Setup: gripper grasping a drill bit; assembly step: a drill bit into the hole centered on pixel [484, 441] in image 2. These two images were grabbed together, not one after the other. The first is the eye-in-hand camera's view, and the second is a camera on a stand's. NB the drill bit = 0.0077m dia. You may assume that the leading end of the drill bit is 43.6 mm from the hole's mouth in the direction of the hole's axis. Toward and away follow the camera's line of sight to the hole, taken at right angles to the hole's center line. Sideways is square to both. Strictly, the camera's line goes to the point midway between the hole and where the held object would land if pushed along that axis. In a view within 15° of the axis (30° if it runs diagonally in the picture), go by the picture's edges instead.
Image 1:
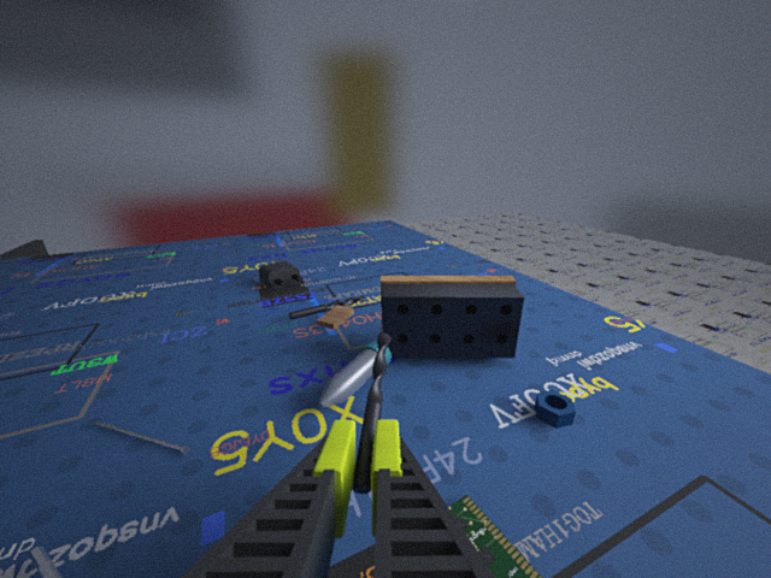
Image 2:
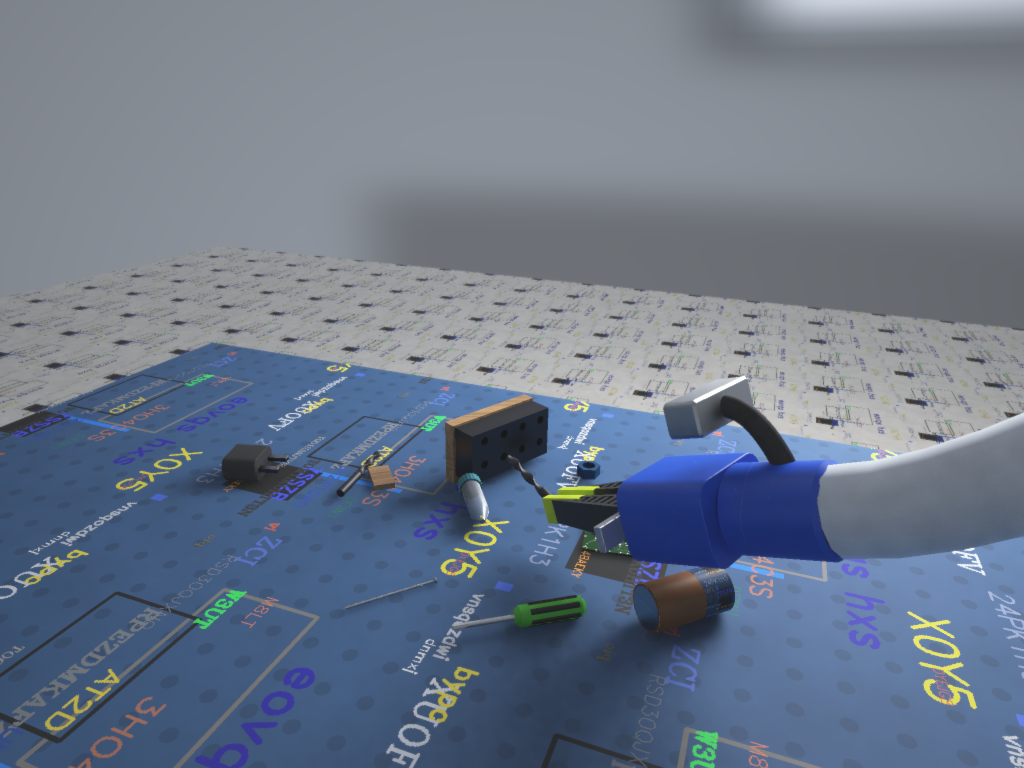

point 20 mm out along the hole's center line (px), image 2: (499, 449)
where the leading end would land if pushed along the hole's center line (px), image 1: (387, 302)
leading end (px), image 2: (509, 457)
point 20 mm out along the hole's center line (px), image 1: (402, 323)
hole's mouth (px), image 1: (402, 309)
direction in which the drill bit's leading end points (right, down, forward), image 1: [0.11, -0.62, 0.77]
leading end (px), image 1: (384, 335)
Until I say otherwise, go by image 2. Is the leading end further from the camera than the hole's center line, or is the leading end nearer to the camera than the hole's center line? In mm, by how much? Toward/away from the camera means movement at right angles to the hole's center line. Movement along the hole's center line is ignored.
nearer, 11 mm
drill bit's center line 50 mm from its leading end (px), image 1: (372, 417)
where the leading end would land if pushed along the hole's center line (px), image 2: (475, 439)
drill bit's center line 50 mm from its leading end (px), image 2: (546, 495)
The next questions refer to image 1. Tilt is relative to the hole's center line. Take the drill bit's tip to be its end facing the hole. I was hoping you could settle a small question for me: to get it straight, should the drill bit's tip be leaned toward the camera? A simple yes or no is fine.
No
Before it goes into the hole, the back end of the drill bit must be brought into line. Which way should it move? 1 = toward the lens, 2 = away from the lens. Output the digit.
1
